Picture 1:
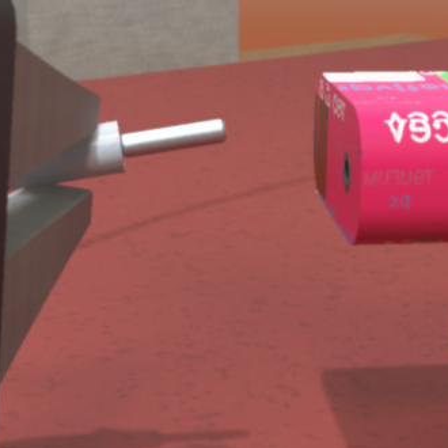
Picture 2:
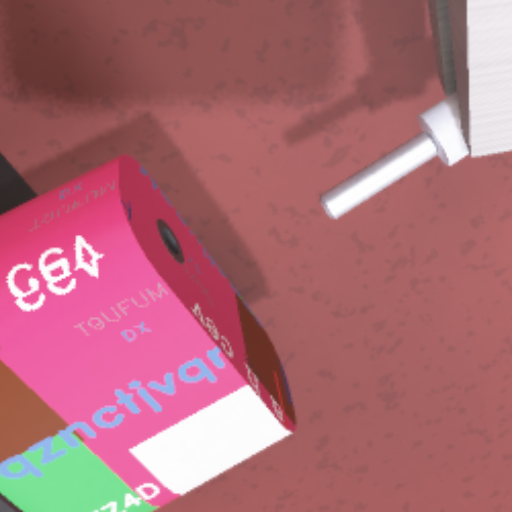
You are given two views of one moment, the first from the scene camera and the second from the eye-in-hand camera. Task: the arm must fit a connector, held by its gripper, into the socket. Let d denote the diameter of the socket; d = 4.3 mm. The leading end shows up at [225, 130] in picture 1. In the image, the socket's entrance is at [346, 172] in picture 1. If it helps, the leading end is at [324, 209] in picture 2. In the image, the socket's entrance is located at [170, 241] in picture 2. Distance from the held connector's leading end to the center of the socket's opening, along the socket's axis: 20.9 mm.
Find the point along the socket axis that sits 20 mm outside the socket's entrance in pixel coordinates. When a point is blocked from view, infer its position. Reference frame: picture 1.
[231, 174]
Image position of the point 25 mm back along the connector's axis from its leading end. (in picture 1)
[80, 153]
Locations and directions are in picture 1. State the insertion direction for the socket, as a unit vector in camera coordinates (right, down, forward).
[0.99, -0.04, 0.10]
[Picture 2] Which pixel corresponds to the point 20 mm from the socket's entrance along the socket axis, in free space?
[301, 173]
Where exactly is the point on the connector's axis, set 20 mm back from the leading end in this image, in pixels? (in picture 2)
[445, 133]
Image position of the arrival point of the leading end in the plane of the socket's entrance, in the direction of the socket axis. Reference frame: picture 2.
[183, 283]
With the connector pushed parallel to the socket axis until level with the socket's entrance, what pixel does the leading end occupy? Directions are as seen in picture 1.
[345, 128]
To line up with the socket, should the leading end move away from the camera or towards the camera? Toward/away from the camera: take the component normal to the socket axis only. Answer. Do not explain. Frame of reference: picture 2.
away
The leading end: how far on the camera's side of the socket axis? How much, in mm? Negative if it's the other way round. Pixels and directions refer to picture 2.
4
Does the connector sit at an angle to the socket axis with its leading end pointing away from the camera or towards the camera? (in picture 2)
towards
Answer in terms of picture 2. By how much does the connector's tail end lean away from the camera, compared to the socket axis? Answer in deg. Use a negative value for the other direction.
7
